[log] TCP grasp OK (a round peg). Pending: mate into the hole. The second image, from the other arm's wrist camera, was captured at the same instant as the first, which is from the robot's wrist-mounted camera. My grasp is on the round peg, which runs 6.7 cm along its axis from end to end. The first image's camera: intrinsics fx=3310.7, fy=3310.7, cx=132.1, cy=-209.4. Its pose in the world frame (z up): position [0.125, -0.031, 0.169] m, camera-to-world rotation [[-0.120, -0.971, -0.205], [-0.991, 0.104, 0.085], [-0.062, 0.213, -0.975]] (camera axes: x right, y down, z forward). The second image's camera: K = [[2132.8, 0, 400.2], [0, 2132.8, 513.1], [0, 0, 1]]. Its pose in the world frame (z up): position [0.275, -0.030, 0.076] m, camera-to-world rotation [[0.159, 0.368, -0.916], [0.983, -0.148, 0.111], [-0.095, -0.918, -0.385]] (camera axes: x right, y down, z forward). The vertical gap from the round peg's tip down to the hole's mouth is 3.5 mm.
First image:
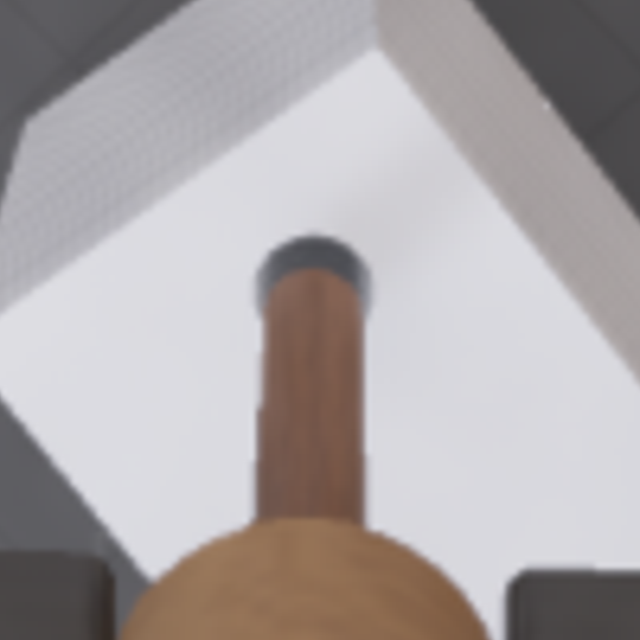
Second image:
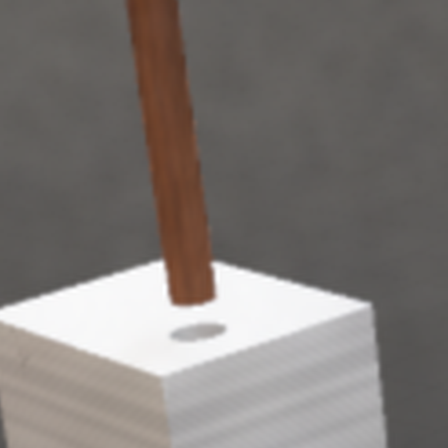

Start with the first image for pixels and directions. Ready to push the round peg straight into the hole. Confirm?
Yes. It's lined up and straight, so slide it straight in.
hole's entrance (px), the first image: (313, 292)
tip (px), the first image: (313, 316)
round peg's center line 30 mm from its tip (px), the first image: (308, 590)
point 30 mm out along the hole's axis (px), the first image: (307, 554)
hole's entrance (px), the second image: (198, 332)
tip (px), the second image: (193, 299)
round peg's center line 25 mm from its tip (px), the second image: (158, 52)
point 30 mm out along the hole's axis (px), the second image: (157, 36)
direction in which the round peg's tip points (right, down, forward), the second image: [0.10, 0.92, 0.39]
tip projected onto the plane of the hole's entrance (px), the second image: (198, 332)
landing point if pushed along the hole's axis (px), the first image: (313, 291)
